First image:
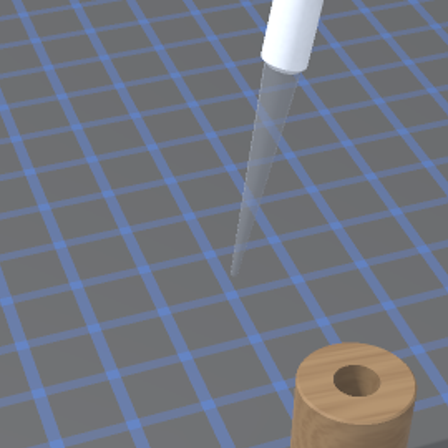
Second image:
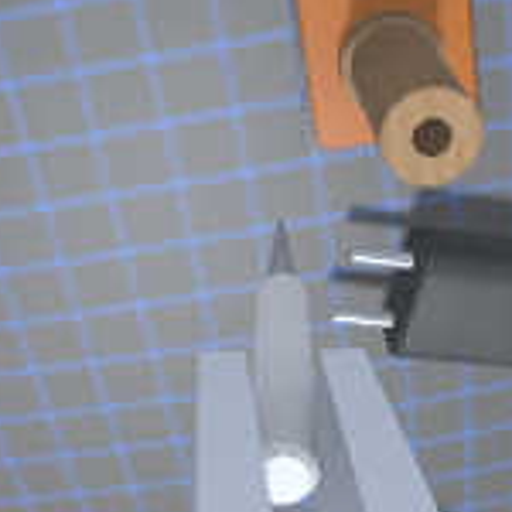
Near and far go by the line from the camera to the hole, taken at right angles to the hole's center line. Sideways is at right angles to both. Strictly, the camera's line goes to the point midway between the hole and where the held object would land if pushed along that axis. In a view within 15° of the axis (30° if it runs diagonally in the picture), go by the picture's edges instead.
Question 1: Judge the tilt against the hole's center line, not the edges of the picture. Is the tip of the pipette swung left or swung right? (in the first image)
It's swung left.
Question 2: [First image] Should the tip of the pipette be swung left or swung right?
It should be swung right.
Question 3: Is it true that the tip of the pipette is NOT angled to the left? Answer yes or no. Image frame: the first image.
no
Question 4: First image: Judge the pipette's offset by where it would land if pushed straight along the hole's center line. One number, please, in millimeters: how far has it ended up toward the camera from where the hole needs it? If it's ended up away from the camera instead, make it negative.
-25 mm
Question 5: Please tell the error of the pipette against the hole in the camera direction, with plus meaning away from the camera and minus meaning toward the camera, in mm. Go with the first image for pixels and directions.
+25 mm
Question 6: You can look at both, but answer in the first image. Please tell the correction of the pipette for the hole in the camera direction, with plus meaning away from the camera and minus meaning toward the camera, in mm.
-25 mm
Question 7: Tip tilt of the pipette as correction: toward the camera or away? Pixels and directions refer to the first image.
As correction, the tip should be tilted 7° away from the camera.
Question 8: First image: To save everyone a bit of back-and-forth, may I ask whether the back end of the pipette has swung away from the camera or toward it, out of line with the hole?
Away
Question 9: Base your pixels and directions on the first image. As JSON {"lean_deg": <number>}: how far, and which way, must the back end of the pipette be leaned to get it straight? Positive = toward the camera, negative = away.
{"lean_deg": 7}
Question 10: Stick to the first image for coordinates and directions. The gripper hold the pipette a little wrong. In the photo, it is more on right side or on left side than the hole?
Left side
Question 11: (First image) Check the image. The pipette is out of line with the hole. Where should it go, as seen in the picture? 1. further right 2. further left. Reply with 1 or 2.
1
